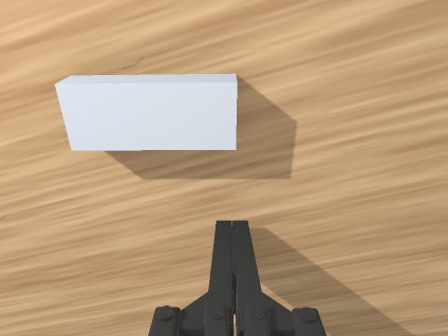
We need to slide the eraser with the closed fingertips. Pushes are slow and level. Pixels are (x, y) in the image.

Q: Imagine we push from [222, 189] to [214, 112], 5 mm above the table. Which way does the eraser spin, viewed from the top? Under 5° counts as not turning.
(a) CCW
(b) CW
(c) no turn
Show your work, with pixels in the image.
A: In the image, it goes mostly up.
The center of mass is at [152, 112].
The push's line passes right of the center of mass.
Pushing up, right of the center of mass, turns it counterclockwise.
Answer: a
